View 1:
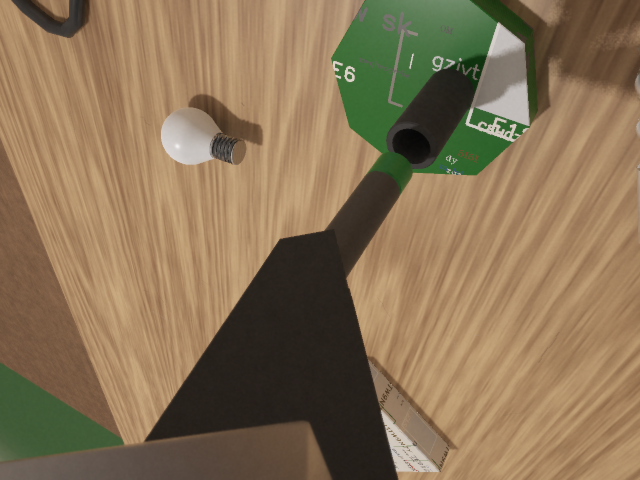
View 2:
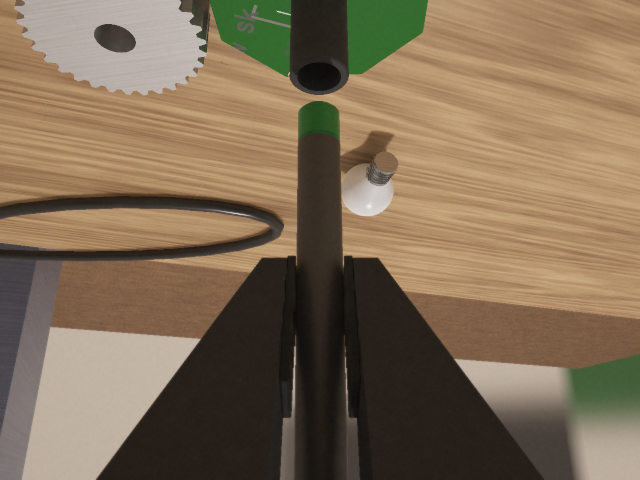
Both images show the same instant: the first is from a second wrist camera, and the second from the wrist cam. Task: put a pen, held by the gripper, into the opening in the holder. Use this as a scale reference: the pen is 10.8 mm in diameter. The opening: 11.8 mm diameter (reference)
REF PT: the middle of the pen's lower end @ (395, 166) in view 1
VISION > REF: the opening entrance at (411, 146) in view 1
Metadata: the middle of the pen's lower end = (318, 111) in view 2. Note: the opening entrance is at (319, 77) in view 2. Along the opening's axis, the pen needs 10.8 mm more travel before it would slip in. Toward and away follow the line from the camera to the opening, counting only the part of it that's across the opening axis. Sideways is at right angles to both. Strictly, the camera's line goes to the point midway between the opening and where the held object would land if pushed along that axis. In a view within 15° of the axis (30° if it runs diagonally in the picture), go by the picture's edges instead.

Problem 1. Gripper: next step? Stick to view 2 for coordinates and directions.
It's lined up and straight, so guide it straight in.
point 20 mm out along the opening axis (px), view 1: (383, 185)
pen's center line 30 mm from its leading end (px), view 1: (349, 233)
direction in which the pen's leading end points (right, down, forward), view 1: [0.46, -0.63, 0.62]
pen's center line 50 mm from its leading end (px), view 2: (319, 294)
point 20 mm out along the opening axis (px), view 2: (319, 140)
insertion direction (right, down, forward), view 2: [0.00, -0.92, 0.39]
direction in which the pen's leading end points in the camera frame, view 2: [-0.01, -0.92, 0.40]
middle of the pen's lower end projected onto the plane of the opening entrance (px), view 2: (318, 77)
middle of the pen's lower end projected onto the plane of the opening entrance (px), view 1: (410, 146)
